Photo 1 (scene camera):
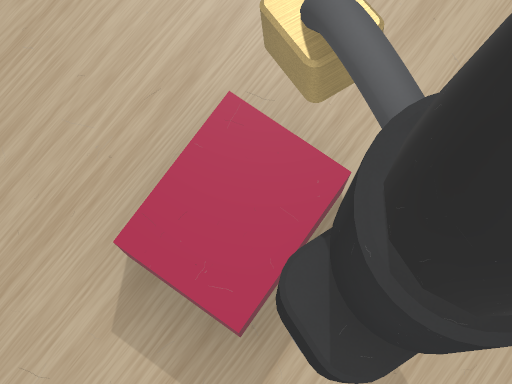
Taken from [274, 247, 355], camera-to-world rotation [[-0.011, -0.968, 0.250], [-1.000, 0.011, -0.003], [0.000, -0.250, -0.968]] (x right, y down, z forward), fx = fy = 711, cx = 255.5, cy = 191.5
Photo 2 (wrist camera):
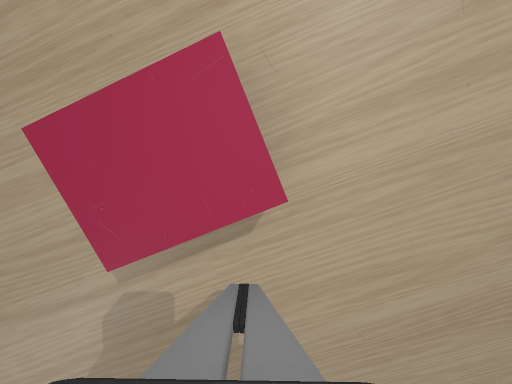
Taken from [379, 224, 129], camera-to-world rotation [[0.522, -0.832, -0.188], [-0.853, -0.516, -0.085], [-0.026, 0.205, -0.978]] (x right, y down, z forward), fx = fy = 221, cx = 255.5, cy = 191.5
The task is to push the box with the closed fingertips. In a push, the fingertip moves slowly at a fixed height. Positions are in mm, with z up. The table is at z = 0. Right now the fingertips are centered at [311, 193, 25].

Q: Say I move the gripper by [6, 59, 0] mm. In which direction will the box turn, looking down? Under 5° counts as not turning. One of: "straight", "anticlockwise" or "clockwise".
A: clockwise
